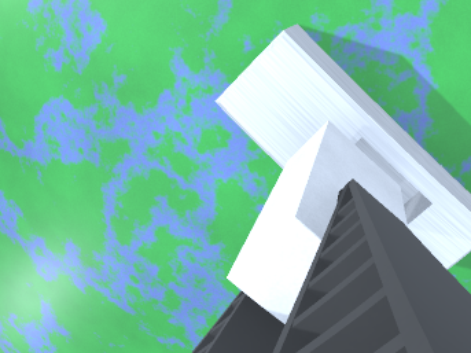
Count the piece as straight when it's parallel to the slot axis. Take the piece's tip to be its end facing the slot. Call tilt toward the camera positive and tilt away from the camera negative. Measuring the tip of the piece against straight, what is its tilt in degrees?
-3°
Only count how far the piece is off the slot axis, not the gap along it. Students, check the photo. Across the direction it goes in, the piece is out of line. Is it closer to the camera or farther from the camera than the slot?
Closer
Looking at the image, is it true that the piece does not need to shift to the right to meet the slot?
No
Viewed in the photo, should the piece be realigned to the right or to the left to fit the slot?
Right
